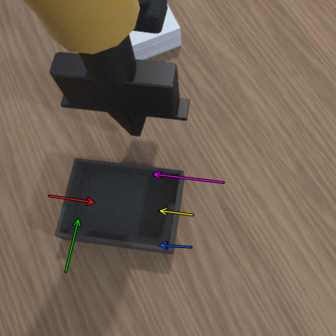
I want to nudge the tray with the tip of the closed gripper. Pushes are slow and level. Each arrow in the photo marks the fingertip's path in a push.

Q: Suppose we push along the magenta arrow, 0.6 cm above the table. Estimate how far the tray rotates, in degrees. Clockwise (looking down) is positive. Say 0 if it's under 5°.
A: -21
